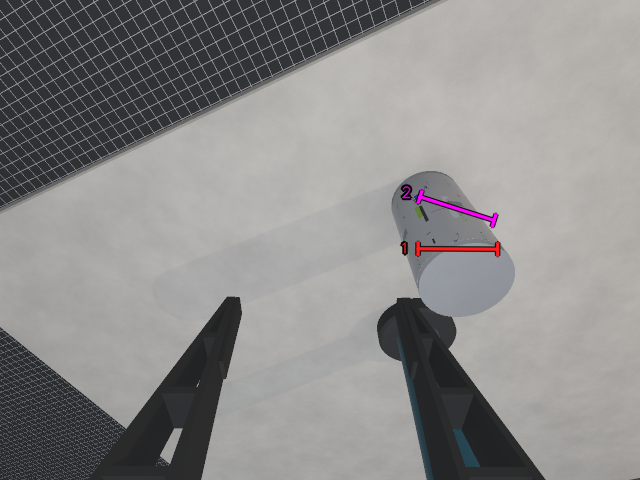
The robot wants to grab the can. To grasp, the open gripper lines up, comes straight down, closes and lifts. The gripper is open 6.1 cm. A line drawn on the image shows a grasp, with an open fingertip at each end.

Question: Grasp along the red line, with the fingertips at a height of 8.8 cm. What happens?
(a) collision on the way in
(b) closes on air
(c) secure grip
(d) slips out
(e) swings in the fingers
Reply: a
